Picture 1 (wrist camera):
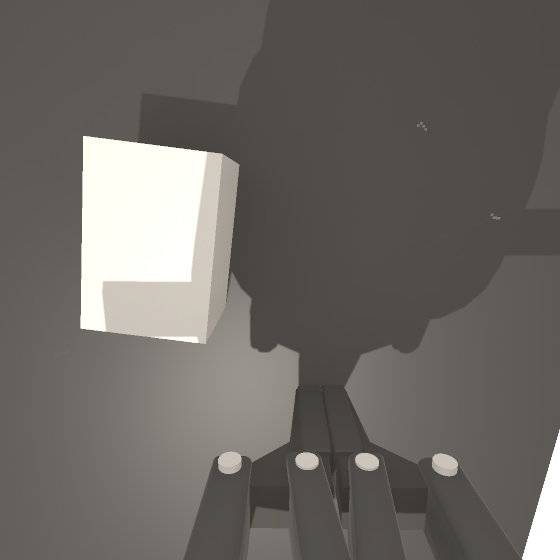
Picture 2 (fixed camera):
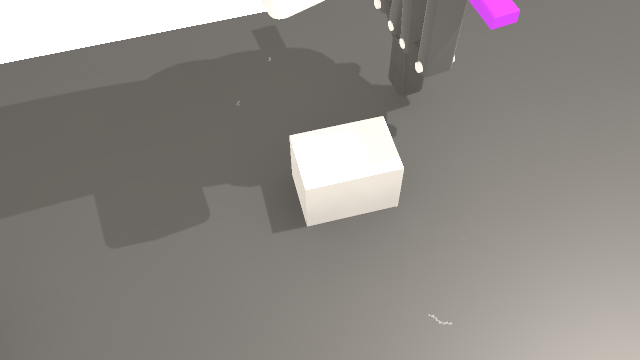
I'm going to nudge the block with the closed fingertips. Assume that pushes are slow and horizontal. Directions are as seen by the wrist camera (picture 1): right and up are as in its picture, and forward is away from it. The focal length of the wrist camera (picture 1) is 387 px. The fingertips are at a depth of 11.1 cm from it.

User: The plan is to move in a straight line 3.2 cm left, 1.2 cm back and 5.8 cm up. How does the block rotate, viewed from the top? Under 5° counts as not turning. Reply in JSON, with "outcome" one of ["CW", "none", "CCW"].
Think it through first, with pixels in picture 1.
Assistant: The push goes from [320, 403] to [198, 190].
In picture 1, it goes mostly up.
The center of mass is at [168, 238]. Projected to the push's height, it's at [173, 236].
The push's line passes right of the center of mass.
Pushing up, right of the center of mass, turns it counterclockwise.
Answer: {"outcome": "CCW"}

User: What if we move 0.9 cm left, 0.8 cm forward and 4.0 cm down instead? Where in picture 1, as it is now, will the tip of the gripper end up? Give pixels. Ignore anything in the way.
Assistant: [287, 526]
